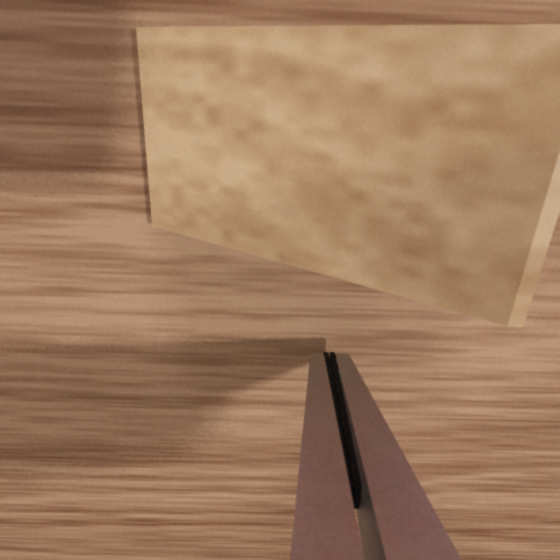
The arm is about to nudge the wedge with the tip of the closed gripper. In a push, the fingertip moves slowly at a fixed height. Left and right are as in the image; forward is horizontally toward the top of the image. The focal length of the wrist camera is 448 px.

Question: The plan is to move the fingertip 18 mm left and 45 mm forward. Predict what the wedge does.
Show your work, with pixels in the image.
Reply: The push goes from (328, 360) to (236, 137).
In the image, it goes mostly up.
The center of mass is at (353, 153). Projected to the push's height, it's at (347, 147).
The push's line passes left of the center of mass.
Pushing up, left of the center of mass, turns it clockwise.
Answer: It slides, and turns clockwise by about 35° (seen from above).

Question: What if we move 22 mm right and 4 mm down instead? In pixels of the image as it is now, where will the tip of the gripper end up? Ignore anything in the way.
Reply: (425, 349)

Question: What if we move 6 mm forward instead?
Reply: (329, 338)

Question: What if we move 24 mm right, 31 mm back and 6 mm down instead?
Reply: (414, 448)
